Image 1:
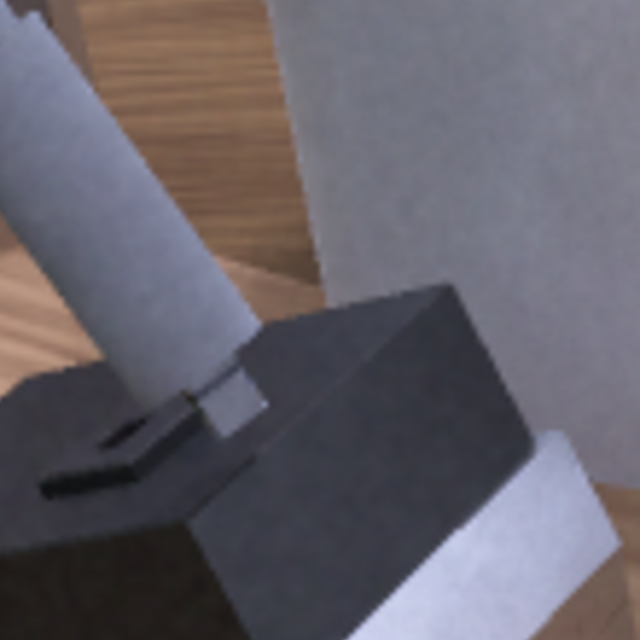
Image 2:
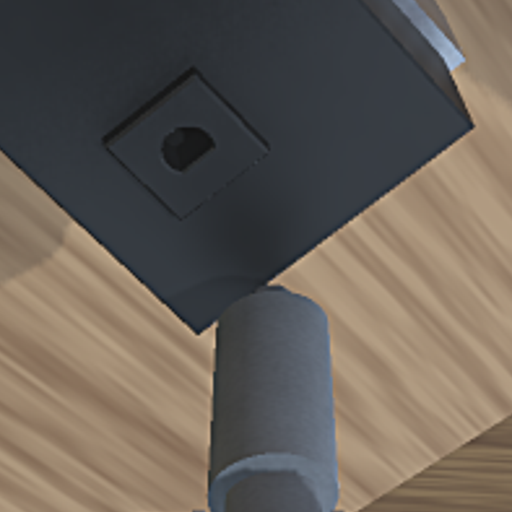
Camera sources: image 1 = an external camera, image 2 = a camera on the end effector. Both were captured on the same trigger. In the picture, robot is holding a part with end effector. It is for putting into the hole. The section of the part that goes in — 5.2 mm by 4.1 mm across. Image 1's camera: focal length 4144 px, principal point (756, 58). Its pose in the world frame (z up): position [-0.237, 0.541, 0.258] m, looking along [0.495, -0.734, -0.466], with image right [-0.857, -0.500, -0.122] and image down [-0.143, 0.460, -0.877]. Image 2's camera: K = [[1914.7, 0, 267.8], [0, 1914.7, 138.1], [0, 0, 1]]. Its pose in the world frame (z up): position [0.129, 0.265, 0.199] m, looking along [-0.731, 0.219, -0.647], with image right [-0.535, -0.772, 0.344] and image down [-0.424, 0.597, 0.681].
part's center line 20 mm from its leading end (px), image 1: (102, 229)
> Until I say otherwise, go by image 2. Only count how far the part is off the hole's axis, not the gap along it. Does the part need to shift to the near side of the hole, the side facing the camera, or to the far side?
near
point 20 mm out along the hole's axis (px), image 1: (16, 237)
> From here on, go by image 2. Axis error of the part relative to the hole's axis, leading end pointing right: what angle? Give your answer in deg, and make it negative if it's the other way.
5.9
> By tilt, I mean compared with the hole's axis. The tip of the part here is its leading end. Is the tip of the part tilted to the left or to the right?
The tip is tilted to the right.
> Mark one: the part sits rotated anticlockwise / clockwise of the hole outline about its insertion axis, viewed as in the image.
clockwise
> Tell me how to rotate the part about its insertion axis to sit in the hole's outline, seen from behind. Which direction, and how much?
Counterclockwise, 32.4 degrees
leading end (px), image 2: (272, 303)
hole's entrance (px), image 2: (187, 150)
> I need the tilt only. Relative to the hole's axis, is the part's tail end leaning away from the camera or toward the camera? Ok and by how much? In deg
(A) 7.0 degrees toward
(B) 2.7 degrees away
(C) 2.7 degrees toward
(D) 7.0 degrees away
A
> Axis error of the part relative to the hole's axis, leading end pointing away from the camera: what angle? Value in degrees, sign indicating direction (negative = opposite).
7.0
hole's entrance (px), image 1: (124, 432)
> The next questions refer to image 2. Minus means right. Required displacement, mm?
5.7 mm
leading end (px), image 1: (242, 422)
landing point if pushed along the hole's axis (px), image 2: (271, 299)
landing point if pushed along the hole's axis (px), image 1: (247, 432)
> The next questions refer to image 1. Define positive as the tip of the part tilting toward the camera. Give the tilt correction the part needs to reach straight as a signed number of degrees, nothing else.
-5.9
